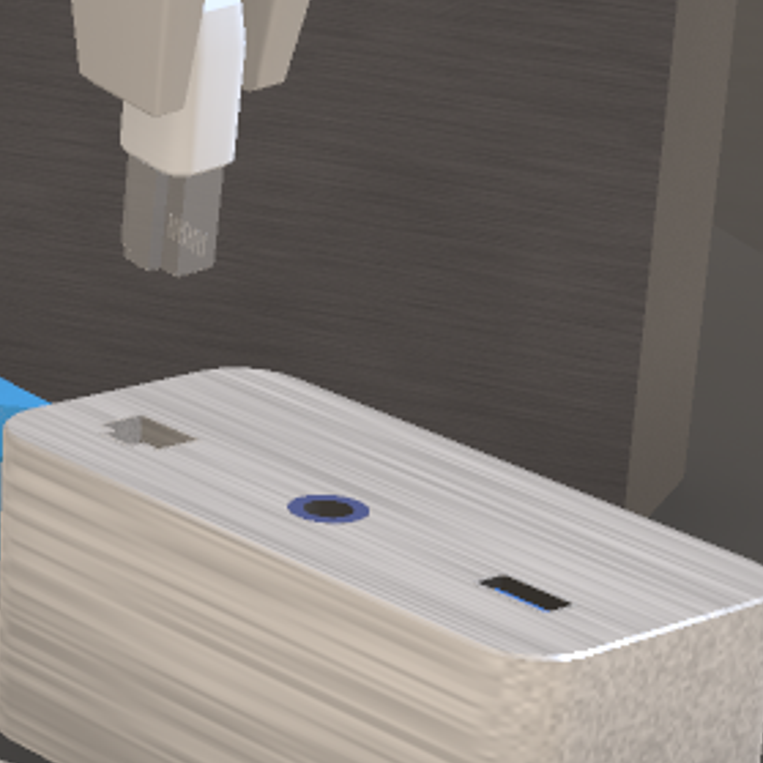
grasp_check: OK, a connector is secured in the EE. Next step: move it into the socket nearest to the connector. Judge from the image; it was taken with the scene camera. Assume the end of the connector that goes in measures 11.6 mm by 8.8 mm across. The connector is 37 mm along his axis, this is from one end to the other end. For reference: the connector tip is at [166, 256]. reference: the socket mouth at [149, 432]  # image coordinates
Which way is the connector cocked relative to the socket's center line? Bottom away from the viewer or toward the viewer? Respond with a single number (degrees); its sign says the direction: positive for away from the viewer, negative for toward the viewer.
+10

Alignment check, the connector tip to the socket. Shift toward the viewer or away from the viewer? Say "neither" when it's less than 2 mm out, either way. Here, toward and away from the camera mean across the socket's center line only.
neither
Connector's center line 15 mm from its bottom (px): [176, 153]
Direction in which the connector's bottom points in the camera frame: [-0.09, 0.81, 0.58]
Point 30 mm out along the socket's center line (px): [159, 219]
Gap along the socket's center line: 25 mm
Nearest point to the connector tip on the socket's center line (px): [157, 257]
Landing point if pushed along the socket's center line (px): [158, 430]
